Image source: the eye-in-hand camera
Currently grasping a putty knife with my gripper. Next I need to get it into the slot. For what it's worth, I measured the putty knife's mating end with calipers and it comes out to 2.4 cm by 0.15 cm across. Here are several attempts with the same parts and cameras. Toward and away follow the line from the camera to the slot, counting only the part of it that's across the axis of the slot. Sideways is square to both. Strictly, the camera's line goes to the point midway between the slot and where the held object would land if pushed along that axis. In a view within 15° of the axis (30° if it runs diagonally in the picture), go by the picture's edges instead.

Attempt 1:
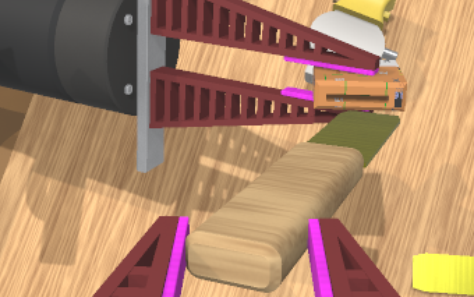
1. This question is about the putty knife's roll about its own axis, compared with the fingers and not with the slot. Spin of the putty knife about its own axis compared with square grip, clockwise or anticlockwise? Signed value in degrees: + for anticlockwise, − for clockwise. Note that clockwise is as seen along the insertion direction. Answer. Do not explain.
-1
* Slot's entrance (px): (357, 98)
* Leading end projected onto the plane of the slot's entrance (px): (371, 107)
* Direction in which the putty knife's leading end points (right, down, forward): [0.38, -0.27, 0.88]

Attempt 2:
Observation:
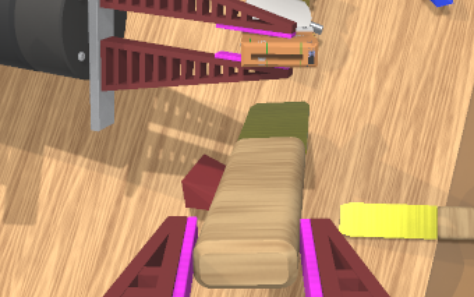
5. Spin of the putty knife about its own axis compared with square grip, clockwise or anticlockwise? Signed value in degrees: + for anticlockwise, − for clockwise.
+4
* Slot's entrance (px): (277, 57)
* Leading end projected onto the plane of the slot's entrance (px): (276, 67)
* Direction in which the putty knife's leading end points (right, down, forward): [0.11, -0.31, 0.94]

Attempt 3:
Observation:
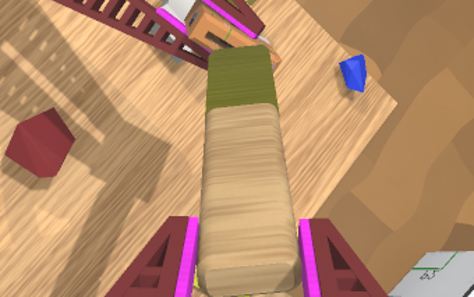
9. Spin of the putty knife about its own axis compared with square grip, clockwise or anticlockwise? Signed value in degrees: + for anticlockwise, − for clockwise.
+7
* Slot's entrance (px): (233, 50)
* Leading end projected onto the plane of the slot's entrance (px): (238, 47)
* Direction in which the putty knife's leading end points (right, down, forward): [-0.01, -0.47, 0.88]

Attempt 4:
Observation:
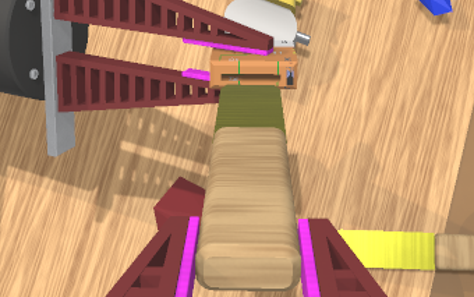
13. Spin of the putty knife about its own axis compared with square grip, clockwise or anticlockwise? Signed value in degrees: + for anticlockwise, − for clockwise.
0
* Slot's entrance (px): (250, 77)
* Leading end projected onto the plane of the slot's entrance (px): (250, 77)
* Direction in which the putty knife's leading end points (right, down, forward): [0.02, -0.36, 0.93]

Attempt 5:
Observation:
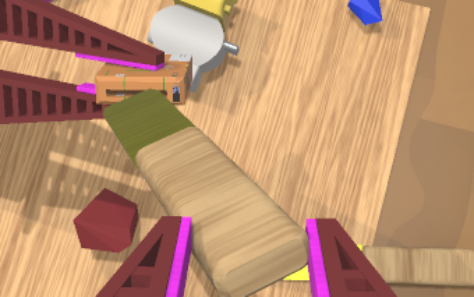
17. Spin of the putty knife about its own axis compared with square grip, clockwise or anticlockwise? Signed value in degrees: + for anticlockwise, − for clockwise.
+19
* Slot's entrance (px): (136, 93)
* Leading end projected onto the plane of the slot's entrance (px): (132, 89)
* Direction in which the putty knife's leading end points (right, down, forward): [-0.34, -0.32, 0.89]
